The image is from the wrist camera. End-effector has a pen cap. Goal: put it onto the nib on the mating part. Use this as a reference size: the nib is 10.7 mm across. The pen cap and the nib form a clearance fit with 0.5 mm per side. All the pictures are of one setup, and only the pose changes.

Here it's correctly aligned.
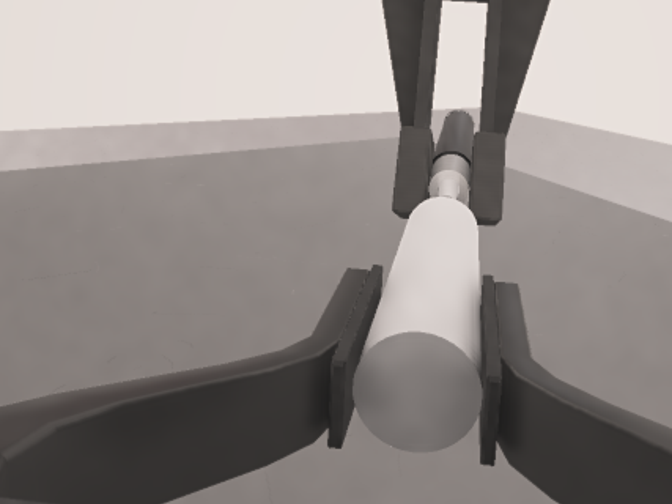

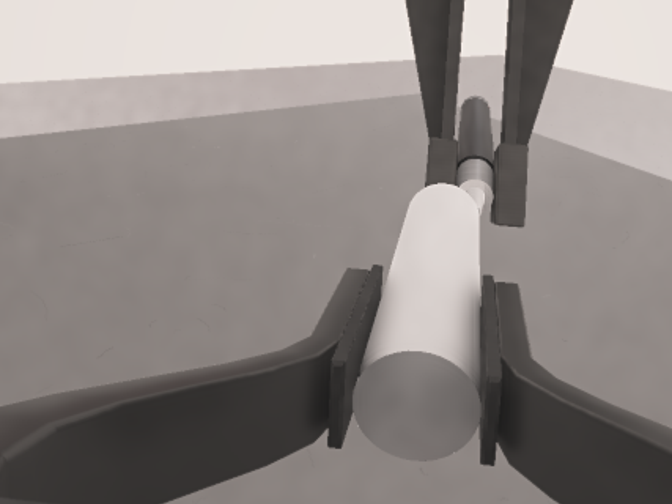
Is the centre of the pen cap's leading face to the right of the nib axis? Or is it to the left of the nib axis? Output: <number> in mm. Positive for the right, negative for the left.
-6.6
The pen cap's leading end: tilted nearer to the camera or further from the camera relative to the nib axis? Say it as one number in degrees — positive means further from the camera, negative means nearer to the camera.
0.0
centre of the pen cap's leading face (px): (443, 216)

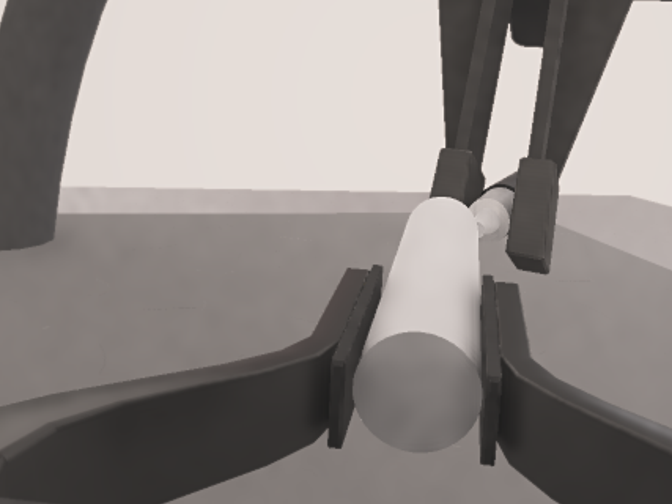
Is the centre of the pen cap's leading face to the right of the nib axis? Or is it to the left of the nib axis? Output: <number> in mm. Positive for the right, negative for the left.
-5.5
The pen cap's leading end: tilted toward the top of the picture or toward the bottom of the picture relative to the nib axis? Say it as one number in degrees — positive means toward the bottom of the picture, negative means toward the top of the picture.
-9.1
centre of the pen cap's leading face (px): (442, 231)

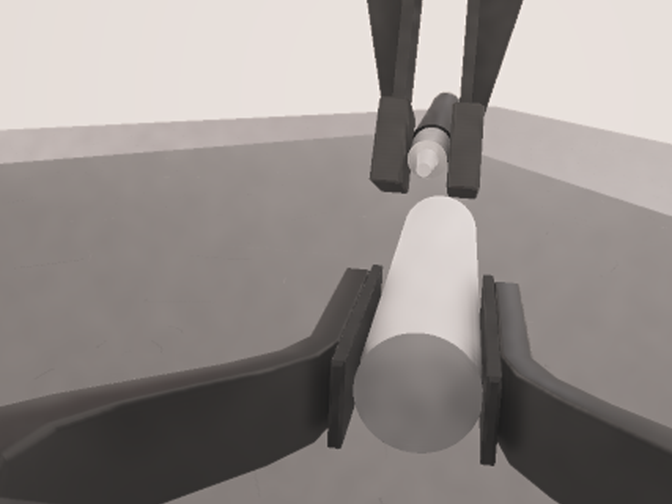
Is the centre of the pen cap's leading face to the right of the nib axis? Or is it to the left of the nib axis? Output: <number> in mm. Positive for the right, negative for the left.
6.4
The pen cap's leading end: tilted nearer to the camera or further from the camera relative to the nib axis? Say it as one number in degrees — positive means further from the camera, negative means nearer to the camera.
-0.2
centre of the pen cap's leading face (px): (440, 230)

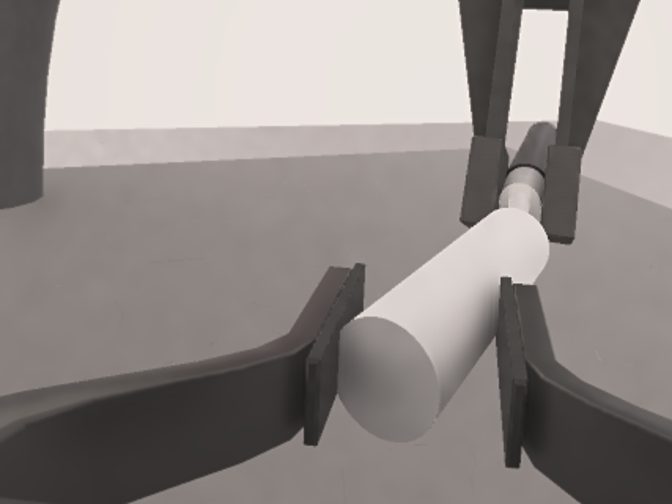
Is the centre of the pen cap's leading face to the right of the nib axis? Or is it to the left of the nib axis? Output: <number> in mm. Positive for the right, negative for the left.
1.3
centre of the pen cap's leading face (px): (513, 243)

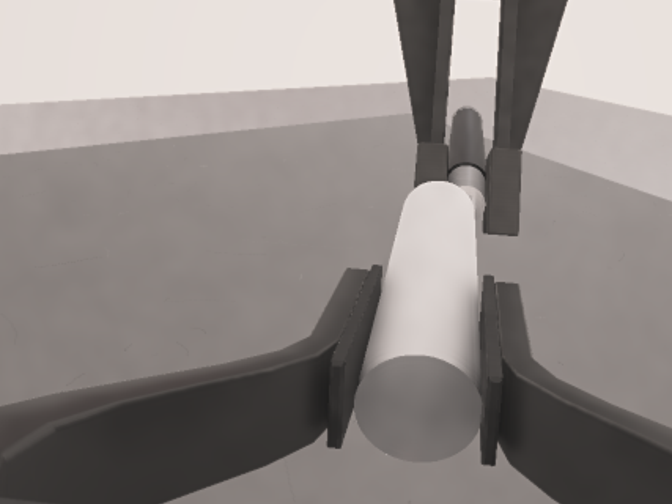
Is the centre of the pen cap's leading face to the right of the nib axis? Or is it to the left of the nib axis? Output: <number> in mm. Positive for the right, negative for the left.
-5.6
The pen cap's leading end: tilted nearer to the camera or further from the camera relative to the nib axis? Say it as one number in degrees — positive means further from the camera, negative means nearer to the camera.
-3.6
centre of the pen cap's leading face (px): (438, 213)

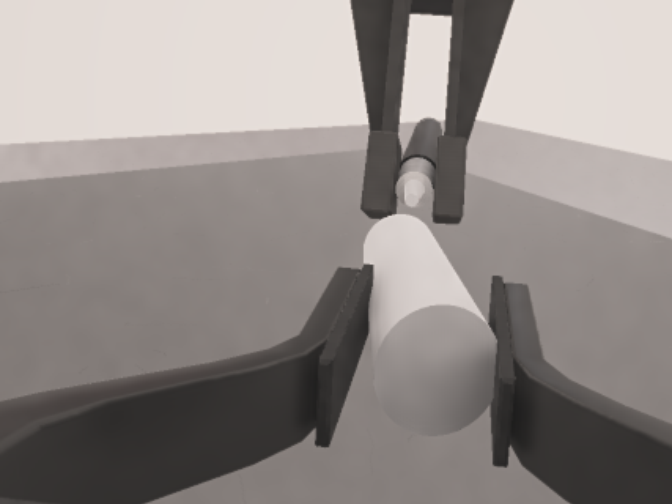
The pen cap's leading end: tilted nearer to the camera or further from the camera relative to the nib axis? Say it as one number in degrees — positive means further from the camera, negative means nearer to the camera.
8.4
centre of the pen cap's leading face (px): (399, 249)

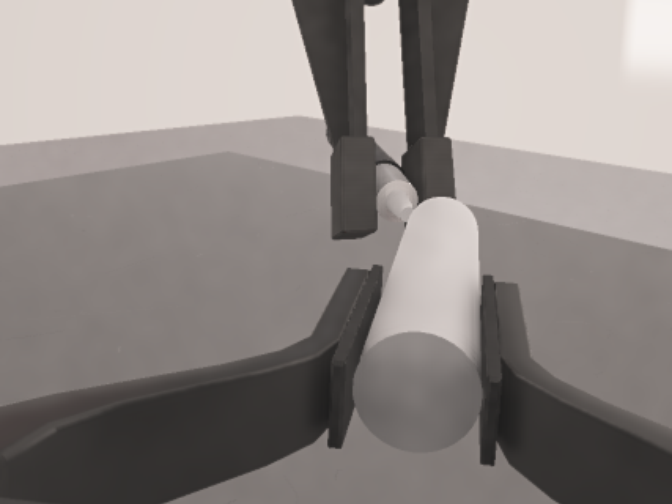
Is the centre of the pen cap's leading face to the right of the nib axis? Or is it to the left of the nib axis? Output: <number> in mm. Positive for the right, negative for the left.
4.0
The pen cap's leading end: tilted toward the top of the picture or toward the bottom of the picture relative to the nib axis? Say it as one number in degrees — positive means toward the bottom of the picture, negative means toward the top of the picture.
-0.7
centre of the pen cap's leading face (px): (442, 231)
